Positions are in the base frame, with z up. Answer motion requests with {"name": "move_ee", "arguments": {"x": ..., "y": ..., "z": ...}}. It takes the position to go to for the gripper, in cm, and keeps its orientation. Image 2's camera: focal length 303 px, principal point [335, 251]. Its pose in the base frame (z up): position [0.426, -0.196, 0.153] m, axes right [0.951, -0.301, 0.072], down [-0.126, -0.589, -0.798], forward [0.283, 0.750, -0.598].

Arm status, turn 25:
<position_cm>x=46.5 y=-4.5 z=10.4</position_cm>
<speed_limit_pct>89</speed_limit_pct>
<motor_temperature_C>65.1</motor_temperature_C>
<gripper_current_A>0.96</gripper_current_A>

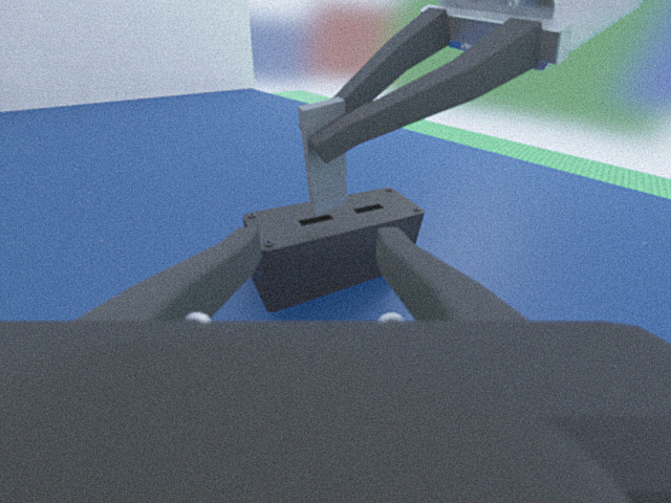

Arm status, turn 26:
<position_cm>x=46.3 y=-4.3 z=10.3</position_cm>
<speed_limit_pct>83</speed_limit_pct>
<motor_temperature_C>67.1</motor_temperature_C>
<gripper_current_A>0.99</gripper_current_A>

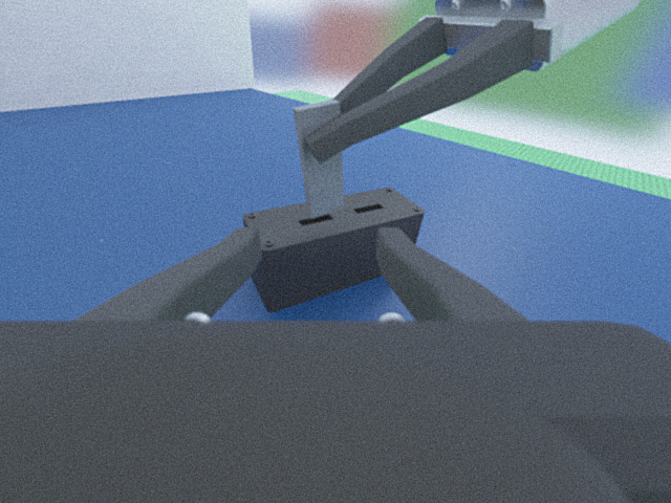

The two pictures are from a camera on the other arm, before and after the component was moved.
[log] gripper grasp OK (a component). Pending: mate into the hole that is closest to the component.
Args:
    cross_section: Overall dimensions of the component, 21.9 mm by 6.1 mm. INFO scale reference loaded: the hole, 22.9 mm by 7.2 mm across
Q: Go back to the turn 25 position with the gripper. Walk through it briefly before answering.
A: Now at x=46.3 y=-4.3 z=10.3
Move by x=0.2 y=-0.2 z=0.1
x: 46.3 + 0.2 = 46.5
y: -4.3 - 0.2 = -4.5
z: 10.3 + 0.1 = 10.4
So: {"name": "move_ee", "arguments": {"x": 46.5, "y": -4.5, "z": 10.4}}

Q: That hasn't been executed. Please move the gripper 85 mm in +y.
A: {"name": "move_ee", "arguments": {"x": 46.3, "y": 4.2, "z": 10.3}}
